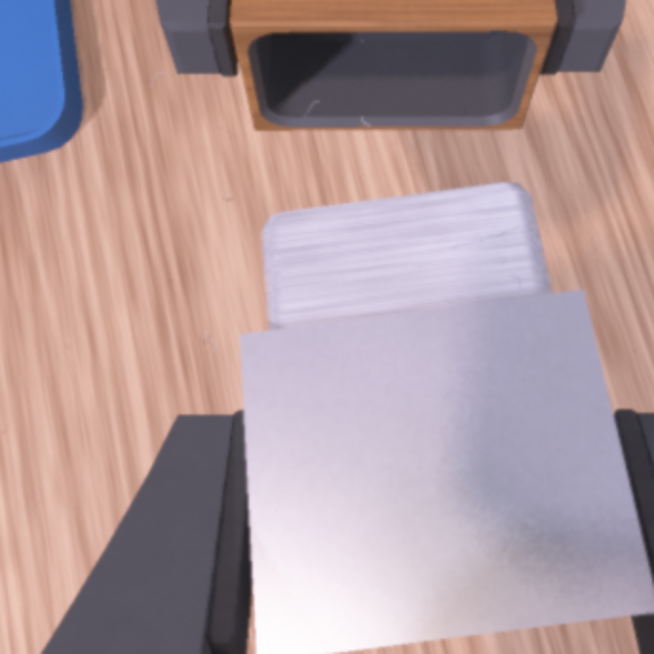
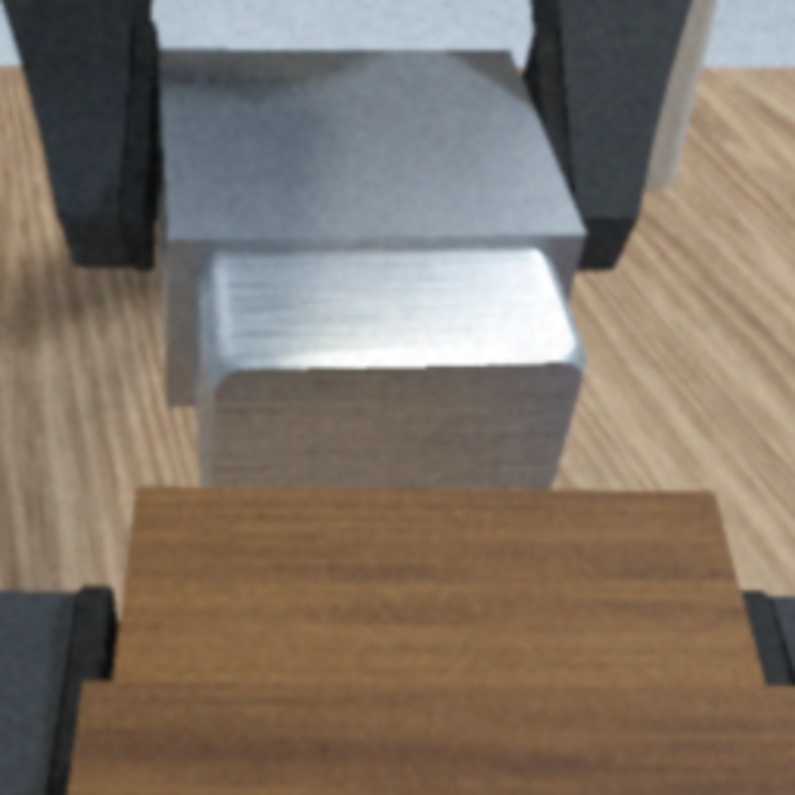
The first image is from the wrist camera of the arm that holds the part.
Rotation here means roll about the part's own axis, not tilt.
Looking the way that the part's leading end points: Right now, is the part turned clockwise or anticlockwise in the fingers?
Anticlockwise
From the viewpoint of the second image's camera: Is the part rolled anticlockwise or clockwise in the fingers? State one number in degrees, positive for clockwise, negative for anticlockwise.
4
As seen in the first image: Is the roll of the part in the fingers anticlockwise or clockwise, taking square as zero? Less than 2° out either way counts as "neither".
Anticlockwise
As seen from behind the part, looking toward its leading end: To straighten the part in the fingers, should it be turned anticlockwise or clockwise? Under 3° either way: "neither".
Clockwise
